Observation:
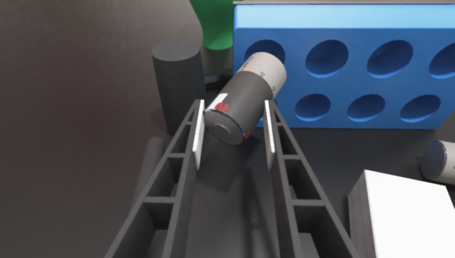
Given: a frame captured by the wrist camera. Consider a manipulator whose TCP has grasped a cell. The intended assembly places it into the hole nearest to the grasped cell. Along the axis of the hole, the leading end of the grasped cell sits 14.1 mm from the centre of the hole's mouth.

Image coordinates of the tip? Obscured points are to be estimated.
(266, 71)

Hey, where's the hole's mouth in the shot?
(264, 59)

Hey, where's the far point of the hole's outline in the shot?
(267, 76)

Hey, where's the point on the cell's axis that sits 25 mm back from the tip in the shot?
(246, 97)

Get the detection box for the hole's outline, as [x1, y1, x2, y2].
[243, 39, 285, 77]

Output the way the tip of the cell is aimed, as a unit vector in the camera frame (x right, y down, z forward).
[0.52, -0.70, 0.50]

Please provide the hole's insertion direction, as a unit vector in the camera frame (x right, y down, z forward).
[0.03, -0.69, 0.72]

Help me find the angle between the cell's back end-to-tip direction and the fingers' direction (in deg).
31.2°

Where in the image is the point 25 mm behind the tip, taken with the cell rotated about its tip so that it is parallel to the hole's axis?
(270, 95)

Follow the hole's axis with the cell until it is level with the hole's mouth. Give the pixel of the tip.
(264, 59)
